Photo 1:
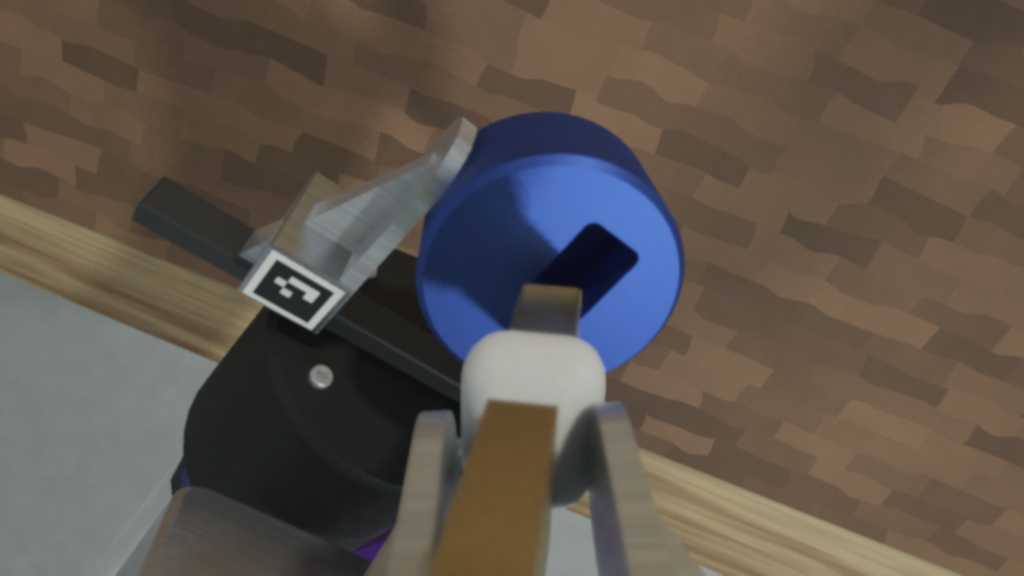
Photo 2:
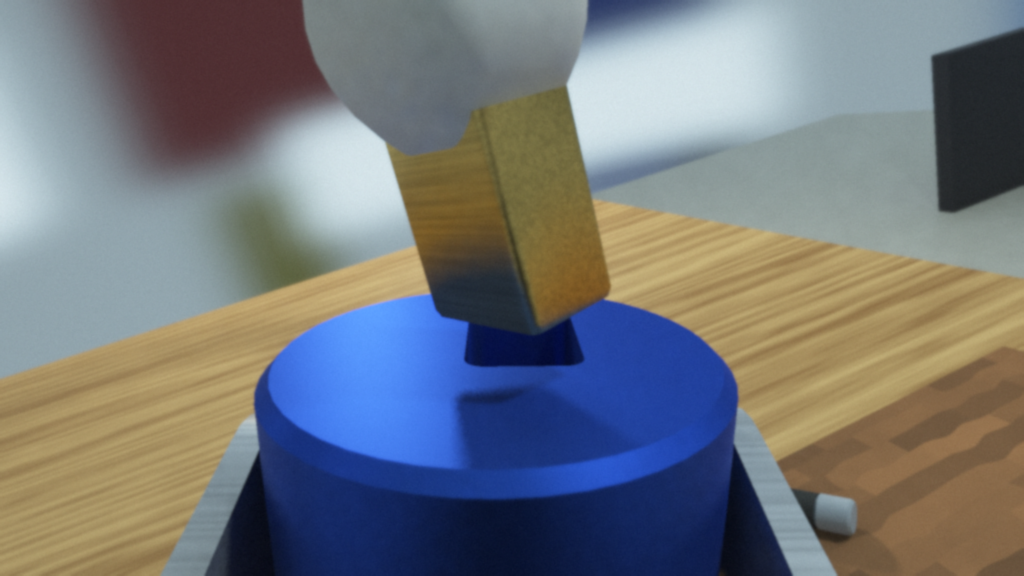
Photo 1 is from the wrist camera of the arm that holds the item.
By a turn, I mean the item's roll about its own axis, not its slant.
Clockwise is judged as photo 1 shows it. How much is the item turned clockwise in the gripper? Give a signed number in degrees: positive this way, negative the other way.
4
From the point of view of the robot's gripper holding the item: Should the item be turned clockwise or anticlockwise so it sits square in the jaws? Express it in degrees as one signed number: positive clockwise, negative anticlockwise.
-4
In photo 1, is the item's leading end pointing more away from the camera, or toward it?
Away
